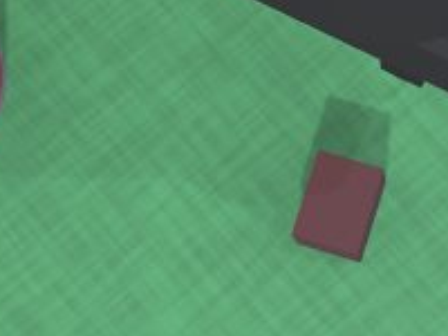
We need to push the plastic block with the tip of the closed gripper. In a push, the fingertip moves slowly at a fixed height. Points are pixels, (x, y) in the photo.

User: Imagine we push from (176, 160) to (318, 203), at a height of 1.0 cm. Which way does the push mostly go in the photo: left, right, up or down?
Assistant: right

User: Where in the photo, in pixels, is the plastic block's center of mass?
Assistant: (340, 207)

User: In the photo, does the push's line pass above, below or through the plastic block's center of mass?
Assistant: Through it

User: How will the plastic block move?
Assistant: It slides along with almost no turn.
